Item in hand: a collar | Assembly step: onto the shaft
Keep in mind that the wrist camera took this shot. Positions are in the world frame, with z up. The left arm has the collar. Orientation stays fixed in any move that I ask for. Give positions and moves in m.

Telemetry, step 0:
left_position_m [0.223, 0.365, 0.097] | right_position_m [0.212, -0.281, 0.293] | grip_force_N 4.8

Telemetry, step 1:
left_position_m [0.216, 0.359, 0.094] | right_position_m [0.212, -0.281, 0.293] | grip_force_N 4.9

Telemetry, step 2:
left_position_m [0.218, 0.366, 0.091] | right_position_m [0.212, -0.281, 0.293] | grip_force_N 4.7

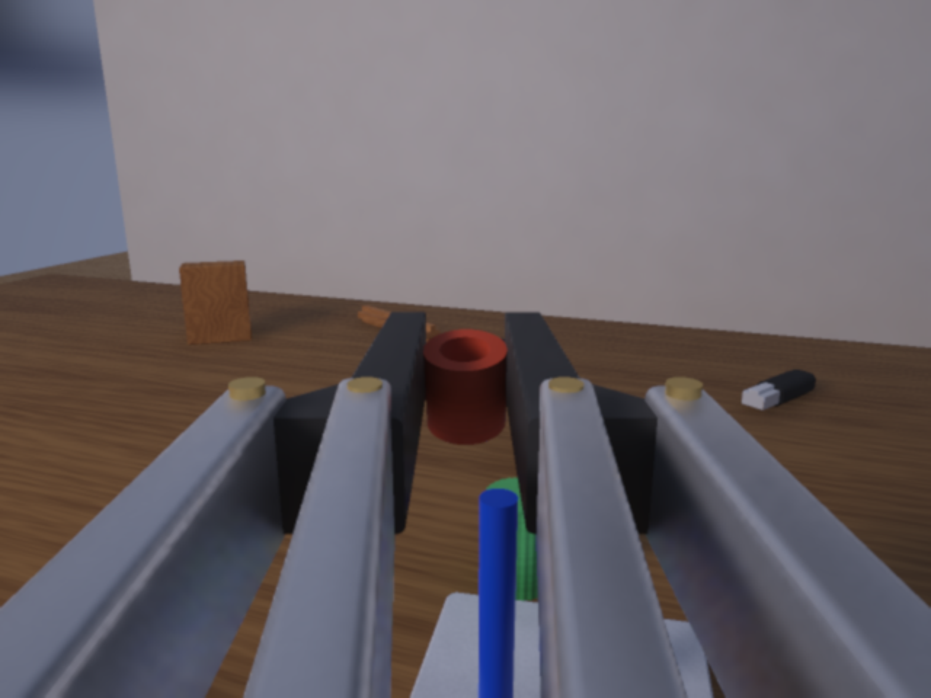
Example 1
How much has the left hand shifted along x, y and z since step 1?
[0.002, 0.007, -0.003]
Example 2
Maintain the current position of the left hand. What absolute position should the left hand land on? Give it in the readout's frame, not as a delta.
[0.218, 0.366, 0.091]
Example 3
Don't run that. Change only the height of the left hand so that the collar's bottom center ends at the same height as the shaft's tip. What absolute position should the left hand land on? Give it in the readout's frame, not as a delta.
[0.218, 0.366, 0.077]
